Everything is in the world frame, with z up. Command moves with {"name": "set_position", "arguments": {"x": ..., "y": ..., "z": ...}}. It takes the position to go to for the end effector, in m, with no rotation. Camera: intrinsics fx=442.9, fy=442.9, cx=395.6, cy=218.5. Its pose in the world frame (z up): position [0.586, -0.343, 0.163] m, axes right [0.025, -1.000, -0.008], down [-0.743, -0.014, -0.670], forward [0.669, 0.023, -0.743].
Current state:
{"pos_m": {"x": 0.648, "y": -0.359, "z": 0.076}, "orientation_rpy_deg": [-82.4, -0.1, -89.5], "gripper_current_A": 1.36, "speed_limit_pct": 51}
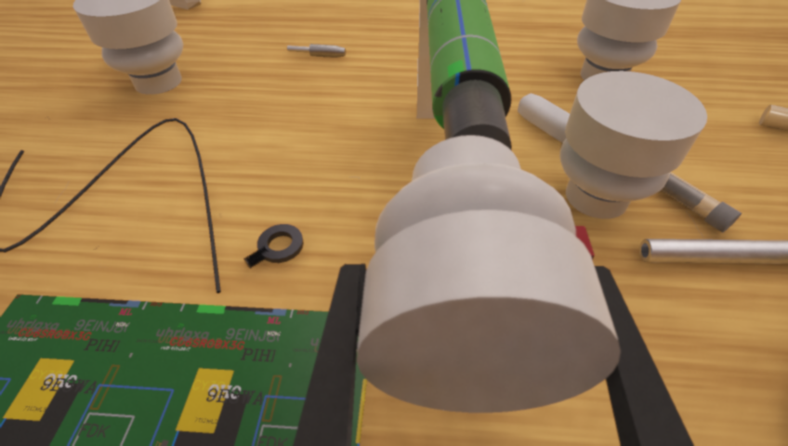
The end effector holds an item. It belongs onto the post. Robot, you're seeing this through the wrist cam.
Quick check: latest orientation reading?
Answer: [-82.4, -0.1, -89.5]
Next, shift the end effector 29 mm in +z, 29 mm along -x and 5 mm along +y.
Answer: {"name": "set_position", "arguments": {"x": 0.619, "y": -0.354, "z": 0.105}}
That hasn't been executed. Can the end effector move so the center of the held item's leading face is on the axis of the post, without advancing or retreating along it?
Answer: {"name": "set_position", "arguments": {"x": 0.648, "y": -0.364, "z": 0.076}}
